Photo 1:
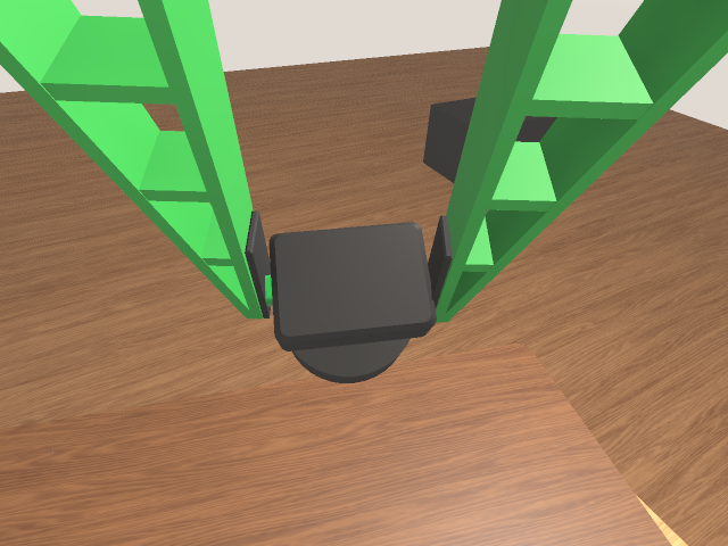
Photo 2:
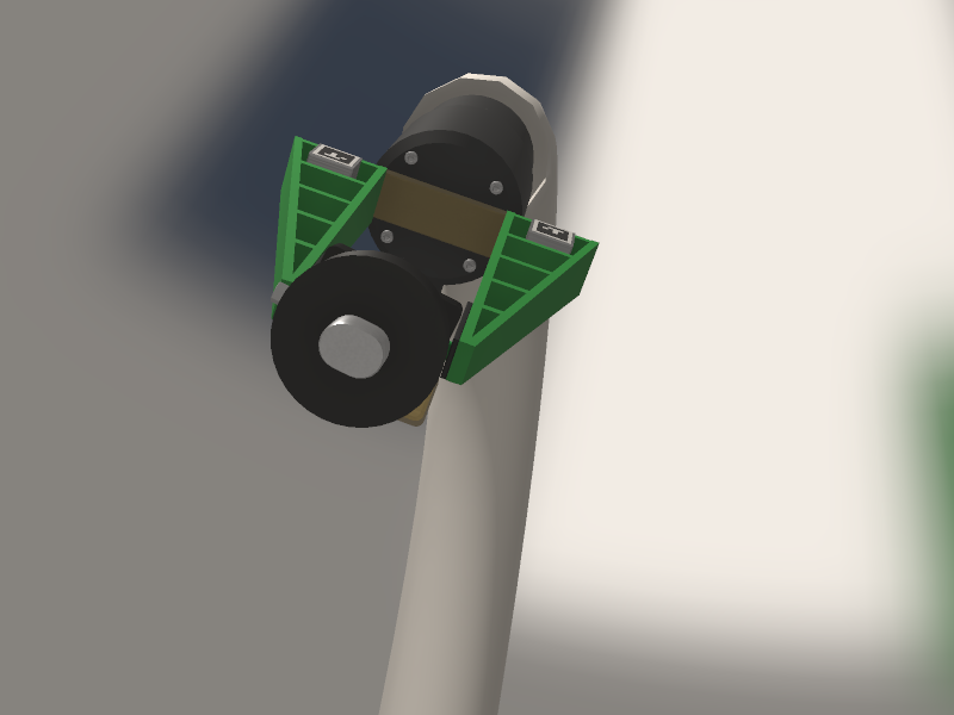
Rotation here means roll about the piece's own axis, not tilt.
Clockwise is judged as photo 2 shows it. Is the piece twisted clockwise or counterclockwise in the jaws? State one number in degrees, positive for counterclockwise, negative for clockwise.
-7
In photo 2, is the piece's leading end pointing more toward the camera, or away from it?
Toward
